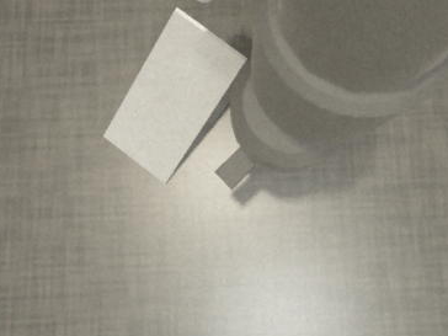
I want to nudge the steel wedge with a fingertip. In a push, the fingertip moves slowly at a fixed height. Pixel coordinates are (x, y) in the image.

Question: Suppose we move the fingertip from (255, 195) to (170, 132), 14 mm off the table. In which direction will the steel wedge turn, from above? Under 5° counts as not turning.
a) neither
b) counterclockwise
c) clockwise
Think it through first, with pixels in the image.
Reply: In the image, it goes mostly left.
The center of mass is at (185, 87).
The push's line passes below the center of mass.
Pushing left, below the center of mass, turns it clockwise.
Answer: c
